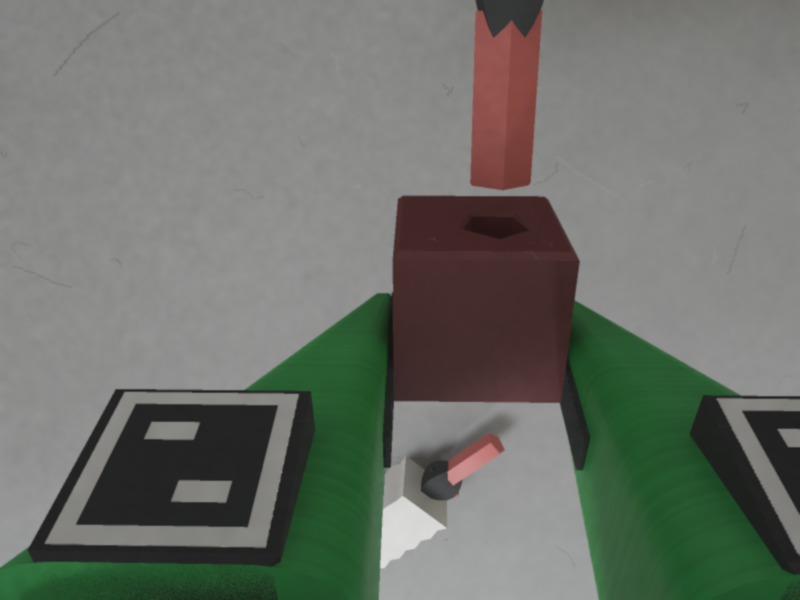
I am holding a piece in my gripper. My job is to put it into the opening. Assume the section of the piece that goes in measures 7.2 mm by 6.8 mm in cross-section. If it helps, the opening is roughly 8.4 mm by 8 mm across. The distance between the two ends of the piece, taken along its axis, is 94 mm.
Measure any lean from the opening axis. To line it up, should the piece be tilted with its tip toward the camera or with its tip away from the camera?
Tilt it 5° with its tip away from the camera.
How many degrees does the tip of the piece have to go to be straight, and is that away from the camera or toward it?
5°, away from the camera
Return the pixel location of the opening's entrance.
(495,224)
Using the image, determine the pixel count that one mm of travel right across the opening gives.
8.2
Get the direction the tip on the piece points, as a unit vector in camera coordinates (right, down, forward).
[0.01, 0.92, 0.39]
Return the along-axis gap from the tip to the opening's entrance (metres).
0.0052
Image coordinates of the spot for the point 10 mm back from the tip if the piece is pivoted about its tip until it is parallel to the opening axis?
(505,97)
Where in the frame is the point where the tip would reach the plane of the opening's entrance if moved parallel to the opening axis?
(496,224)
